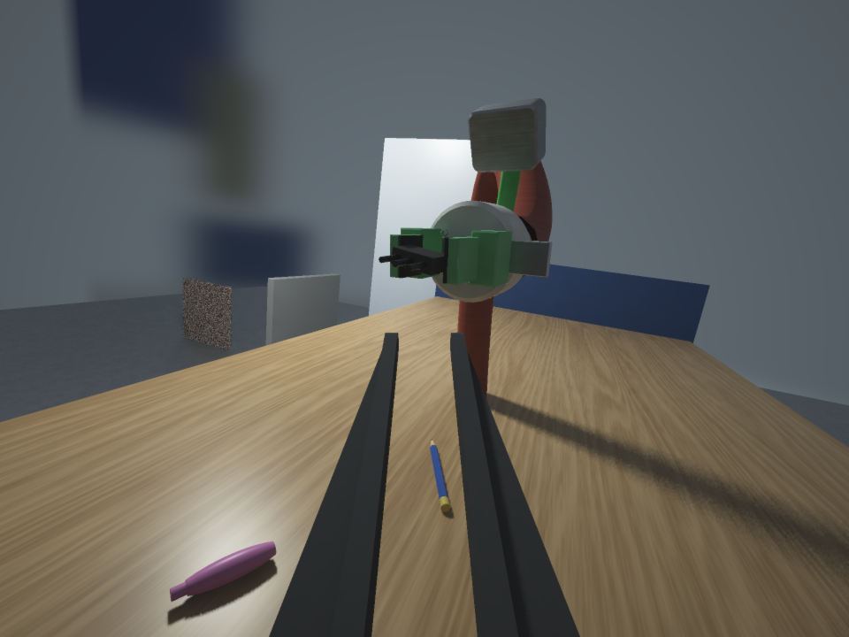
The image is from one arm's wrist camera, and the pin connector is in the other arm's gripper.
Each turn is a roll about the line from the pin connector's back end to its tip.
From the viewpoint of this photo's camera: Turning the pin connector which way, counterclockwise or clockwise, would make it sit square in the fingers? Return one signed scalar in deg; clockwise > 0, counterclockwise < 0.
-10
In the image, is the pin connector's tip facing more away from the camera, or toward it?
toward
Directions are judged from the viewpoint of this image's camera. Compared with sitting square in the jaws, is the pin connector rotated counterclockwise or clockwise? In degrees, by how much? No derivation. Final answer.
clockwise, 10 deg
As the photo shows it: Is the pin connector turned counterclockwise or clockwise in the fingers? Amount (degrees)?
clockwise, 10 deg
